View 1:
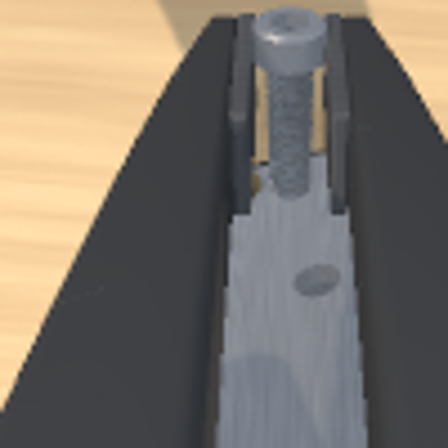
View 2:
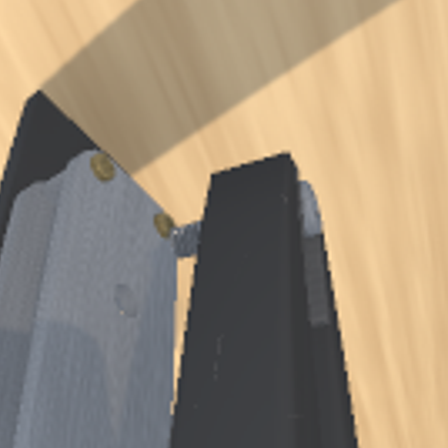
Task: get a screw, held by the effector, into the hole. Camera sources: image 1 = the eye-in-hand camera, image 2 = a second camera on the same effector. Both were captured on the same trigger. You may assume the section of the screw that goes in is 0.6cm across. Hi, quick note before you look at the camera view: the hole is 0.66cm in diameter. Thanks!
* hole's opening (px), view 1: (317, 280)
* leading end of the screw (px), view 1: (290, 187)
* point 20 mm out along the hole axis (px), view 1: (281, 164)
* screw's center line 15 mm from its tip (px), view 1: (290, 93)
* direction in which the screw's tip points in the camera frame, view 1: [-0.01, 0.86, 0.52]
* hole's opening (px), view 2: (126, 300)
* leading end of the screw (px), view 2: (175, 243)
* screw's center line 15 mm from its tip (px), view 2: (256, 221)
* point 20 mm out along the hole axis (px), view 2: (219, 256)
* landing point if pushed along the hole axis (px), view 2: (126, 268)
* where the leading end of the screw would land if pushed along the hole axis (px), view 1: (309, 250)
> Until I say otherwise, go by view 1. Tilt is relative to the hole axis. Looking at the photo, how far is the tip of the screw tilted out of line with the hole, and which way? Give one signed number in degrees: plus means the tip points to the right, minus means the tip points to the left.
-13.1°
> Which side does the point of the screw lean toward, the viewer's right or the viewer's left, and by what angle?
The viewer's left, 13.1°
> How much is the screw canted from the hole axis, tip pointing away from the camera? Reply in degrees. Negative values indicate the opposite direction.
3.2
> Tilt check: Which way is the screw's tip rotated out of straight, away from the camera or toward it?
The tip is rotated 3.2° away from the camera.
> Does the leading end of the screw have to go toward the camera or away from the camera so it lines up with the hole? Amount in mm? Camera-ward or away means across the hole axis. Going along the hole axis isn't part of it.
7 mm toward
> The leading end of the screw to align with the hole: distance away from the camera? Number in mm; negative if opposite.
-7
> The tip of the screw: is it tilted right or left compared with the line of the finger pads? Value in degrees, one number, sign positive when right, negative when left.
0.0
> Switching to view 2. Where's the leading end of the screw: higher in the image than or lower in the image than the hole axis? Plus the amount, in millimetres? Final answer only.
5 mm higher
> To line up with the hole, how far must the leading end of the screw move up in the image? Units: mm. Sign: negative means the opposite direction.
-5
